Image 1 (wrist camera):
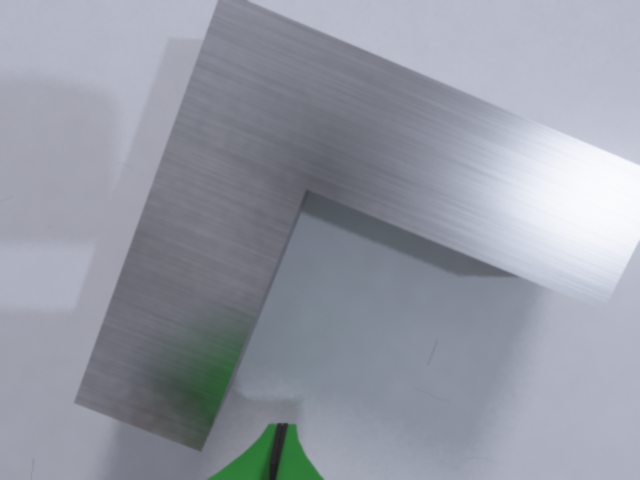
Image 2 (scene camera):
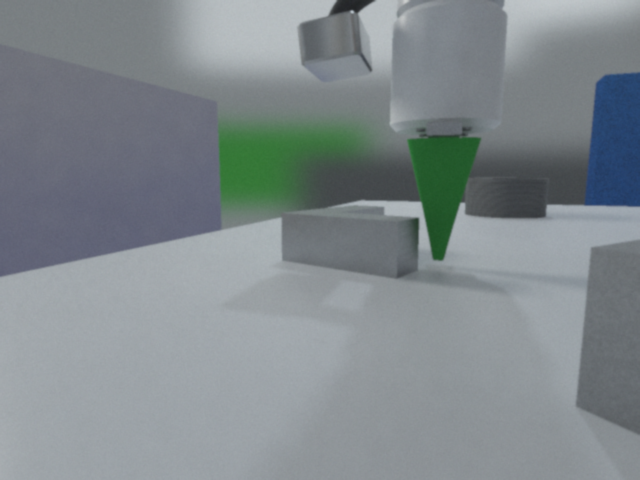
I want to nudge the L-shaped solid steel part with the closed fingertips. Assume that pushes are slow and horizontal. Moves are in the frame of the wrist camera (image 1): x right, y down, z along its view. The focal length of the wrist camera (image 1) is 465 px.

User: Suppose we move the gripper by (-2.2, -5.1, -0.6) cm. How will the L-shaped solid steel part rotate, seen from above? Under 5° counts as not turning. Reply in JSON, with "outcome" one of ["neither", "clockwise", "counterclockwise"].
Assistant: {"outcome": "clockwise"}

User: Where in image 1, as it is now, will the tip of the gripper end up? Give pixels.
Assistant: (187, 227)

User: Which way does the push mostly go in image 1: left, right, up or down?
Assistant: up
